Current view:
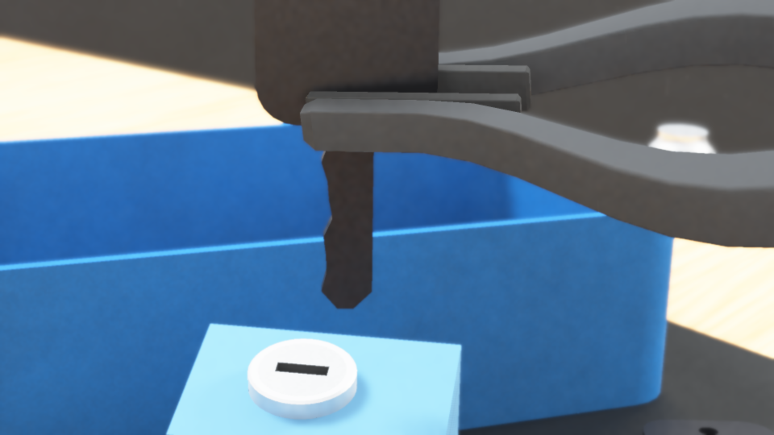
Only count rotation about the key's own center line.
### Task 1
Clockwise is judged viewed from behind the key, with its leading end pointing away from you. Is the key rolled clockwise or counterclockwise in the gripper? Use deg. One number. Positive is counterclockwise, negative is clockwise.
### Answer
13
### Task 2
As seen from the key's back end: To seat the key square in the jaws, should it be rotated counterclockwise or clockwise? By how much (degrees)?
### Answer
clockwise, 13°
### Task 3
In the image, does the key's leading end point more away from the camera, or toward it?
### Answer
away
